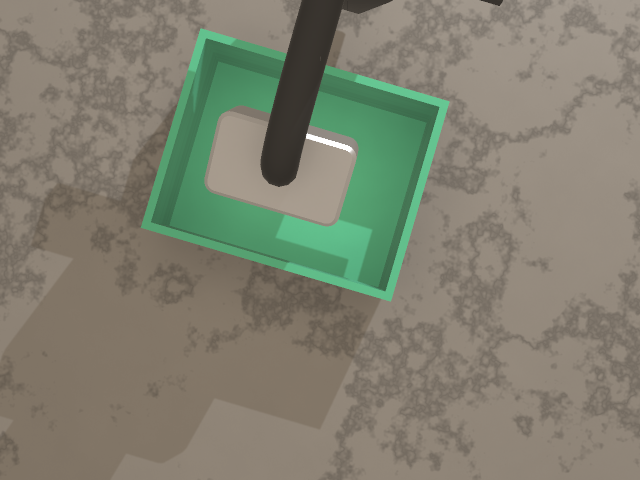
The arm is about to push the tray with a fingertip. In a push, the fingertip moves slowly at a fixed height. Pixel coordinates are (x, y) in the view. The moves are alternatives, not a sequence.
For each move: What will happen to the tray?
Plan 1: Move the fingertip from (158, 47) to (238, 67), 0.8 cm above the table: It slides, and turns clockwise by about 15° (seen from above).
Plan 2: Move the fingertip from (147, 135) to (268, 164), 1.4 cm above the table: It slides along with almost no turn.
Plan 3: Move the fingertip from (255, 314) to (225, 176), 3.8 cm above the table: It slides, and turns clockwise by about 25° (seen from above).
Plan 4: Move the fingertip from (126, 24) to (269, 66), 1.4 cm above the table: It slides, and turns clockwise by about 20° (seen from above).
